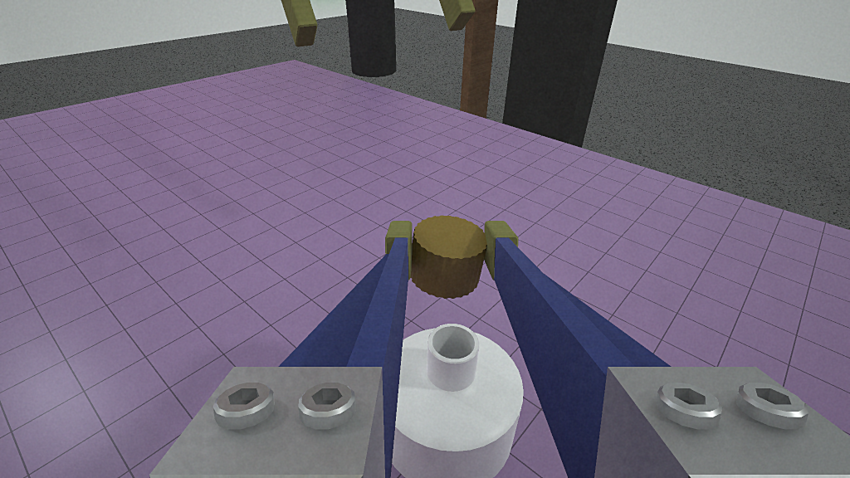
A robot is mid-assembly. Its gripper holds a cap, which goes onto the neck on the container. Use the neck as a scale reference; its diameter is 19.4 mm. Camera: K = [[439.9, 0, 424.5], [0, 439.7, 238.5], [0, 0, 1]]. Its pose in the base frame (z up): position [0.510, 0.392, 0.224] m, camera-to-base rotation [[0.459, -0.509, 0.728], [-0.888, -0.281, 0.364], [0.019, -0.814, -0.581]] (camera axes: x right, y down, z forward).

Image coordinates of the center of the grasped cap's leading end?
(444, 274)
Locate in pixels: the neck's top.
(453, 341)
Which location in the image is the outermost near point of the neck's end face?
(452, 362)
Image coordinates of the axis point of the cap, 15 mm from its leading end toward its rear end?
(450, 240)
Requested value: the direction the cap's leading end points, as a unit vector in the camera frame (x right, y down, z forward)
[-0.11, 0.81, 0.57]
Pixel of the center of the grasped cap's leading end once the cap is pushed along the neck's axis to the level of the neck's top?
(441, 325)
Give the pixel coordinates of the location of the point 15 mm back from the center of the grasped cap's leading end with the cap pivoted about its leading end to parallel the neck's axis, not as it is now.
(446, 240)
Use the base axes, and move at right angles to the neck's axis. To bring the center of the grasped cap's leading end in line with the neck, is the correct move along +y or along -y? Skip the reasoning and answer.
-y
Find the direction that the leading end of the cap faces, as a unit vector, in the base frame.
[-0.05, 0.08, -1.00]
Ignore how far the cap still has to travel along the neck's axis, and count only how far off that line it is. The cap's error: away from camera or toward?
Away from the camera.
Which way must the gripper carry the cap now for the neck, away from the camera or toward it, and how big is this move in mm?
Toward the camera, 7.8 mm.
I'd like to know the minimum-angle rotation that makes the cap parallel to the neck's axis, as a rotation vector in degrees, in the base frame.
[-4, -3, 0]
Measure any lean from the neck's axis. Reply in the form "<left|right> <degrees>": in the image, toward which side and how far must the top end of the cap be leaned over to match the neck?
left 5
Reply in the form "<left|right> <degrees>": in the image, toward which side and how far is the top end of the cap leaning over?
right 5
